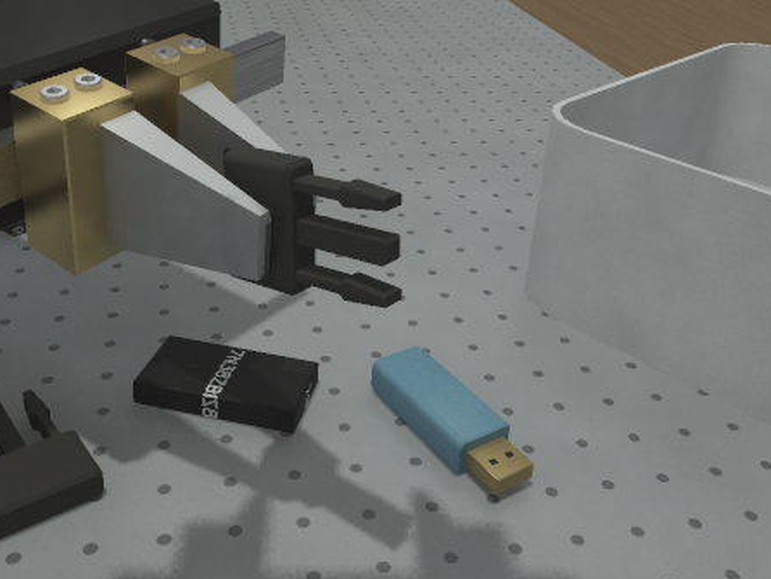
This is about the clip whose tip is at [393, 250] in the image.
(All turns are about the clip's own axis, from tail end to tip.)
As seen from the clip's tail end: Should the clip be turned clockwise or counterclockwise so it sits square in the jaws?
clockwise
